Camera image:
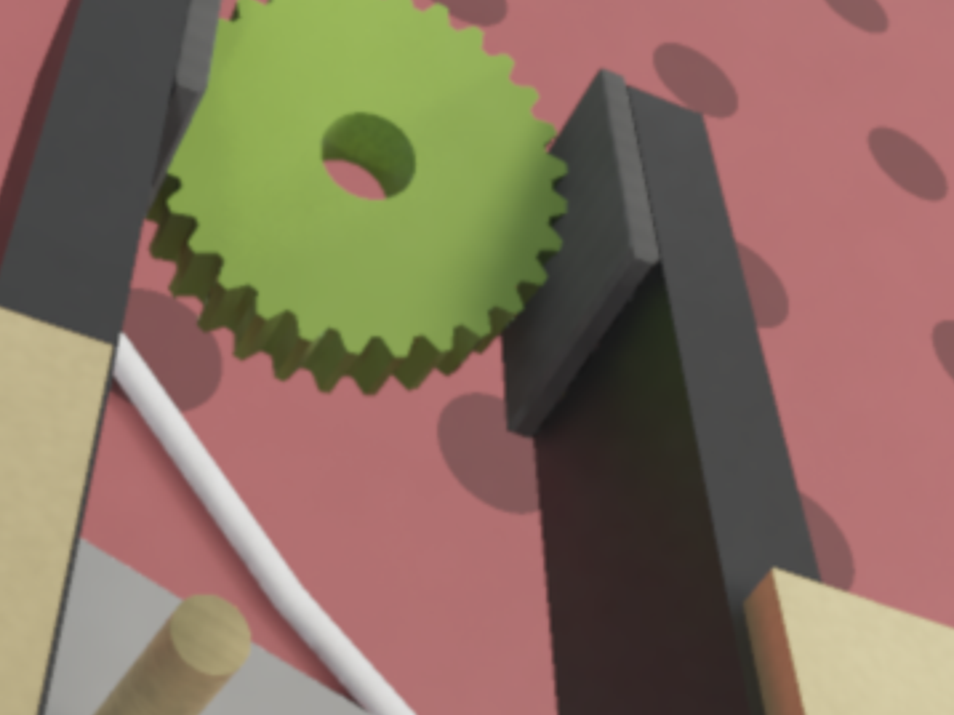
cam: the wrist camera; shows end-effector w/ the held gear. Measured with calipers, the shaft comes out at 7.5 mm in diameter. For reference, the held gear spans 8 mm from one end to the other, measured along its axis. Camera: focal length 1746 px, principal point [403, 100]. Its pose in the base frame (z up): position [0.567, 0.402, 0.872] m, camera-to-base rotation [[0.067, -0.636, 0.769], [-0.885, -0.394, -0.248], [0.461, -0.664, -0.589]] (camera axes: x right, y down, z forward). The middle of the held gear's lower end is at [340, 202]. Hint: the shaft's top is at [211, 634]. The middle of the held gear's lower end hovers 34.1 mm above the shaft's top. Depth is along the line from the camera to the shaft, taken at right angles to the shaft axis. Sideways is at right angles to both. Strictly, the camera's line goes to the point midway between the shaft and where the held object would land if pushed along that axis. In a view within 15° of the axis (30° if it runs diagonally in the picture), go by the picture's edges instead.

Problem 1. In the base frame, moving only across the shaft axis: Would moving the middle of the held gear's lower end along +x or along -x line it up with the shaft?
-x
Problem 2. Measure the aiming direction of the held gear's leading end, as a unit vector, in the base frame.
[0.28, -0.14, -0.95]
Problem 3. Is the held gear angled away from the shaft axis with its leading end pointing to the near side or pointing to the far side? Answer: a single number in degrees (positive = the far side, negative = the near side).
18
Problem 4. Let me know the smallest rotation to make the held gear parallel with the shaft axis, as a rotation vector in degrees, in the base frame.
[8, 16, 0]
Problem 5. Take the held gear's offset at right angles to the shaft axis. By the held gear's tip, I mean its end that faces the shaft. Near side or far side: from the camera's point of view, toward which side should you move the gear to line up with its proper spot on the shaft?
Near side
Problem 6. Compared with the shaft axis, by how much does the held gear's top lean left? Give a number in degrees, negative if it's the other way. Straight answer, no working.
1
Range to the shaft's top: 15.7 cm
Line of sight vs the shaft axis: 37°
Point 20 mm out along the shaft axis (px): [311, 510]
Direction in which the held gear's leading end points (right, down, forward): [-0.30, 0.51, 0.81]
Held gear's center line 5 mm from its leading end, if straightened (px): [368, 163]
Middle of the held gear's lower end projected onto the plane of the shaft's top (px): [179, 433]
